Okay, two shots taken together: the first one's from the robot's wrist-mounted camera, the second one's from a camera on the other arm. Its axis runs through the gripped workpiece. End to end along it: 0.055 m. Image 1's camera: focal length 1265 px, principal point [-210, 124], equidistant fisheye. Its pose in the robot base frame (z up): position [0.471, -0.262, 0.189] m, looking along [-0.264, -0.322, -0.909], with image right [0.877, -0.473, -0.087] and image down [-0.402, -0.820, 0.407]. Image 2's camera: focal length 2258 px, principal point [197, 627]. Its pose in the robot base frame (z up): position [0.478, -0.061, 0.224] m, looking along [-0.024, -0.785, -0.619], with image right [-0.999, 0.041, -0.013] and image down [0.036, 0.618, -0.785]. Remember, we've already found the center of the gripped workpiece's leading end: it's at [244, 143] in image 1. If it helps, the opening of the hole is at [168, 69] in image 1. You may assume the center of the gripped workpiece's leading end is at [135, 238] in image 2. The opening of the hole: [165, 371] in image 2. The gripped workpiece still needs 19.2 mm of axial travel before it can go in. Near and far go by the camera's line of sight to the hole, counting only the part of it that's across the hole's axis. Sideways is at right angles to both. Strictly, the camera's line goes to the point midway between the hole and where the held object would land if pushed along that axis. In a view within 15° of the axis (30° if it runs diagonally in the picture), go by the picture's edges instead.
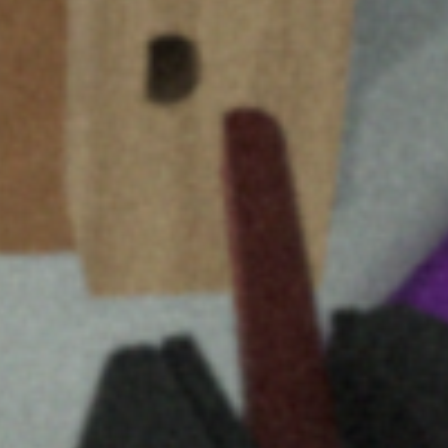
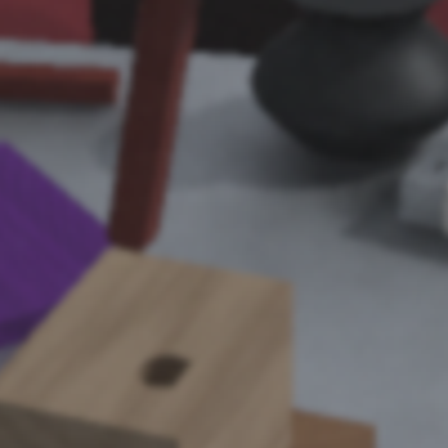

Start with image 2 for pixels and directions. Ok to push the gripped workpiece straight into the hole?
No. Swing the gripped workpiece's back end 10° left, pivoting on its leading end. Roll it 3° clockwise, as seen from its back end. Shift the gripped workpiece 3.5 mm right and 1.5 mm toward the camera. Then push it straight in.
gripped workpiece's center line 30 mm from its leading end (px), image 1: [271, 343]
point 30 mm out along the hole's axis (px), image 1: [231, 198]
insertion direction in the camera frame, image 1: [0.09, -0.41, 0.91]
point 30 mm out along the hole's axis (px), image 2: [160, 166]
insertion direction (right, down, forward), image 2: [0.01, 0.79, 0.62]
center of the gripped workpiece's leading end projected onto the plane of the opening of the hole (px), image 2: [139, 366]
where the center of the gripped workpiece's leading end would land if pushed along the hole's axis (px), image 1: [202, 68]
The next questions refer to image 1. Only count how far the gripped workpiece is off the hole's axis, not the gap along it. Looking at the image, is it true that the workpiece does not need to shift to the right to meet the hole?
Yes
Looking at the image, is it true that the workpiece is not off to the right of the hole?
No
